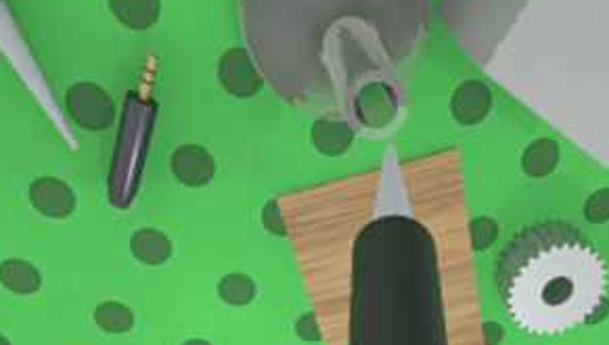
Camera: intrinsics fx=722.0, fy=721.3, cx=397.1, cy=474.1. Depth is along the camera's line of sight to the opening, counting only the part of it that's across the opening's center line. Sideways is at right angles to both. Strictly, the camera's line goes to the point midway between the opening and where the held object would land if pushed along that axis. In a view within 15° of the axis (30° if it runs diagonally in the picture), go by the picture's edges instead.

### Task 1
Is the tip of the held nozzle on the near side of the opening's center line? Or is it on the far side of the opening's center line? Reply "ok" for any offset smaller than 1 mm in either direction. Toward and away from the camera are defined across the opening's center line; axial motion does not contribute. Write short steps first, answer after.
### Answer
Leading end at (390, 148), opening at (376, 105)
Gap along the axis ≈ 14.8 mm
Pushed straight in, it lands at (378, 122)
Its miss has a component of 16.1 px to the far side
Scale that way ≈ 4.7 px/mm
Offset = 16.1 / 4.7 = 3.4 mm
Answer: far side
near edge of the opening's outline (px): (366, 84)
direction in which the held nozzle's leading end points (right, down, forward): [-0.02, -0.72, 0.70]
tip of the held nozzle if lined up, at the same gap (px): (387, 130)
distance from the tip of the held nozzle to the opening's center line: 3.6 mm
